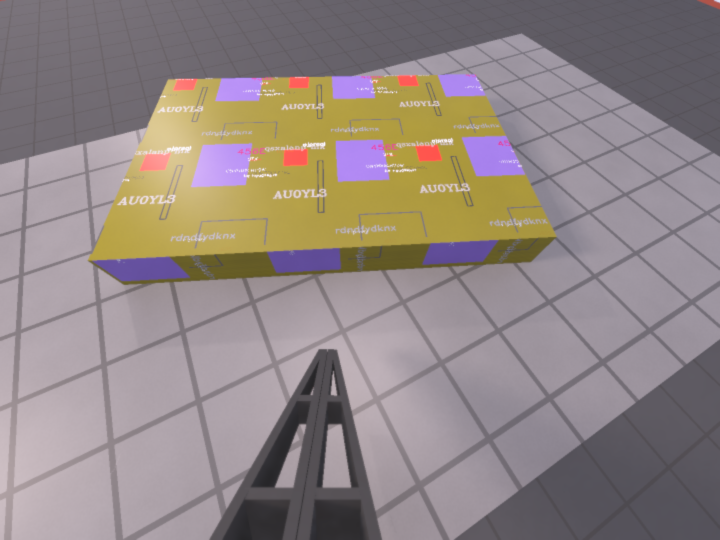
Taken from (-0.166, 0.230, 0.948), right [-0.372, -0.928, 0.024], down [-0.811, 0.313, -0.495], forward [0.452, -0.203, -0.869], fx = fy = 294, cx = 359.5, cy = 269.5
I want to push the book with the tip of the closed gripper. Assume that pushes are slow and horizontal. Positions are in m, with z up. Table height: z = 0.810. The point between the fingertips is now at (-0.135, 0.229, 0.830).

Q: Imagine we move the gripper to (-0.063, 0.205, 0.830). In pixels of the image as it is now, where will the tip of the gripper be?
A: (325, 207)

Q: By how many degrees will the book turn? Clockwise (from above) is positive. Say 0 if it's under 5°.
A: 0
